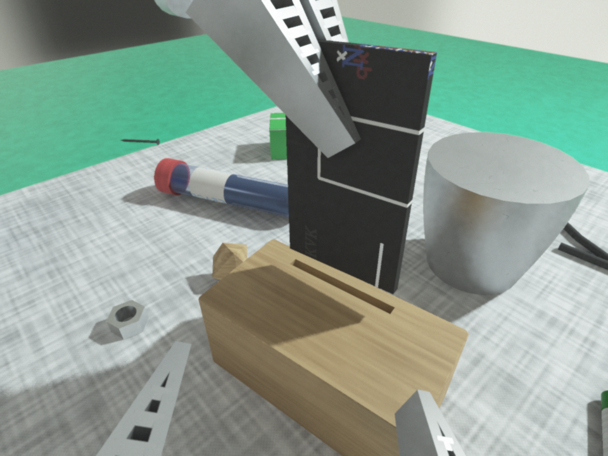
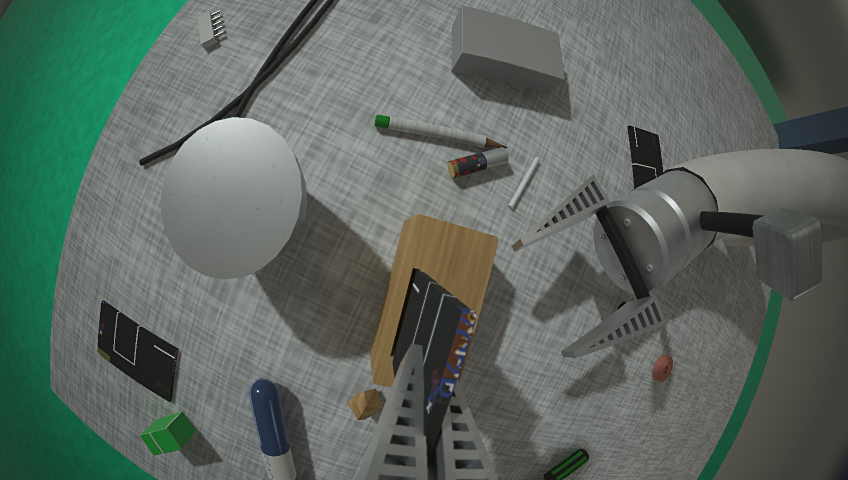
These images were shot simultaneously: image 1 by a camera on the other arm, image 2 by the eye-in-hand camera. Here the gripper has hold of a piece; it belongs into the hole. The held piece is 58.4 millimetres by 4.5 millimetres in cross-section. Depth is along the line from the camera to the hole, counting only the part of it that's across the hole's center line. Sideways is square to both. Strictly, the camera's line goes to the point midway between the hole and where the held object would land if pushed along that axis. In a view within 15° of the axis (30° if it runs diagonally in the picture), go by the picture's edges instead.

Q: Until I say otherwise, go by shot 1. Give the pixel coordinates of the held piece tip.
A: [340, 267]
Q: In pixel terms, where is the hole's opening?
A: [339, 284]
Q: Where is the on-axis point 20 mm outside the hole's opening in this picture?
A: [341, 254]
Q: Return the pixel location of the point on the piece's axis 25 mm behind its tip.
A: [342, 224]
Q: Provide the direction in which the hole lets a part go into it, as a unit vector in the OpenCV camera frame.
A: [0.01, 0.80, 0.61]
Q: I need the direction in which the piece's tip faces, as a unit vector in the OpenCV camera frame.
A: [0.01, 0.83, 0.56]
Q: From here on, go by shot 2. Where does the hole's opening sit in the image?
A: [404, 314]
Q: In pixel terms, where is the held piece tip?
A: [407, 318]
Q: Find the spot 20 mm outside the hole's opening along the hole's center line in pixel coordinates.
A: [409, 322]
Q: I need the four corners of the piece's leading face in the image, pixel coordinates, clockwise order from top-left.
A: [416, 270], [424, 272], [399, 363], [392, 362]
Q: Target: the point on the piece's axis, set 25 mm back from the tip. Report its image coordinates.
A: [412, 331]
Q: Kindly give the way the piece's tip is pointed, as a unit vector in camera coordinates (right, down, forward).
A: [-0.15, -0.02, 0.99]
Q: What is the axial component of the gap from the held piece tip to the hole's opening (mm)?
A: 11.5
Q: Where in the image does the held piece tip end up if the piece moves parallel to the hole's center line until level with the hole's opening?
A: [405, 314]
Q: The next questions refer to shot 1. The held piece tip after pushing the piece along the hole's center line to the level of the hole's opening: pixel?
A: [338, 284]
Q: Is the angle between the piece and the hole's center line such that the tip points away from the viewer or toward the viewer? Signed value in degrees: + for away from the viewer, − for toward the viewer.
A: -3
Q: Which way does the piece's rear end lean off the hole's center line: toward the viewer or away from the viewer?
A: away
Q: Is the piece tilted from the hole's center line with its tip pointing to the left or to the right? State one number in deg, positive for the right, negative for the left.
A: 0
